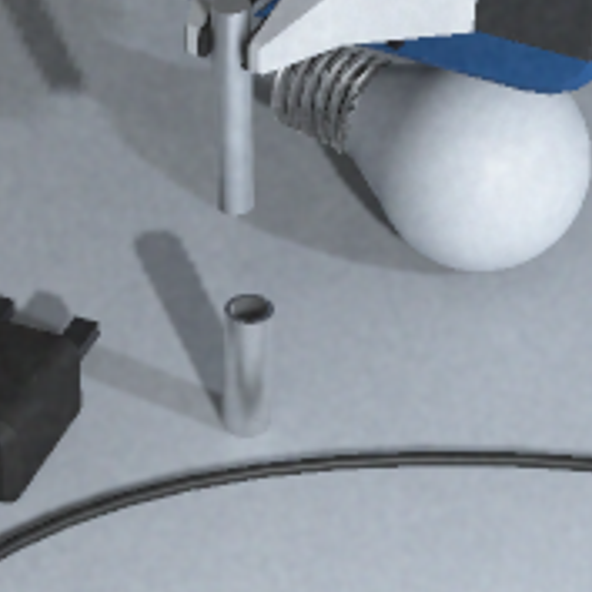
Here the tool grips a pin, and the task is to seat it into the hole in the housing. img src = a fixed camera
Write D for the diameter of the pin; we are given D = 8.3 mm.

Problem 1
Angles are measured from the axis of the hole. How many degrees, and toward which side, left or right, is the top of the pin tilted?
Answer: 2 degrees, left
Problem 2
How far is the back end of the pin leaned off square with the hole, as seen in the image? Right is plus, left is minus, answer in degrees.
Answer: -2°
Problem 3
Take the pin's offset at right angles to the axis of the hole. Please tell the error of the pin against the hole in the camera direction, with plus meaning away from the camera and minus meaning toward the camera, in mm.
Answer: +3.3 mm
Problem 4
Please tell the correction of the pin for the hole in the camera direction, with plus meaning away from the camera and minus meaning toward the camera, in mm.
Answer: -3.3 mm
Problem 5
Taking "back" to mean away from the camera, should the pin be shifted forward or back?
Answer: forward
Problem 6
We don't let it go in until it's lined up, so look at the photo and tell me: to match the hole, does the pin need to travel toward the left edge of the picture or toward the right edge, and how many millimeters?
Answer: Toward the right edge, 3.6 mm
